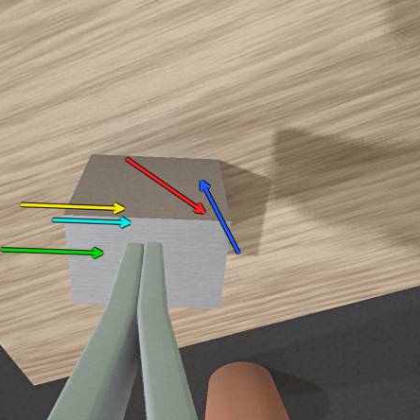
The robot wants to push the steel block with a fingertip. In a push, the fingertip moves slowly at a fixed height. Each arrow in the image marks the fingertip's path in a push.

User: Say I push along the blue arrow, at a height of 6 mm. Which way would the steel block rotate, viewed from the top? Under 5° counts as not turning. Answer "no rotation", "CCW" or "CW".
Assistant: CCW
